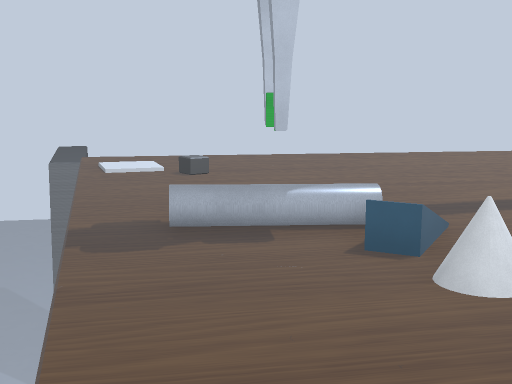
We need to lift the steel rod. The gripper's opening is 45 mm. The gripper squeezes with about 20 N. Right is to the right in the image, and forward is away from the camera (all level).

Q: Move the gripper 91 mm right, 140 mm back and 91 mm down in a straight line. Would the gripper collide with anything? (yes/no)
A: yes
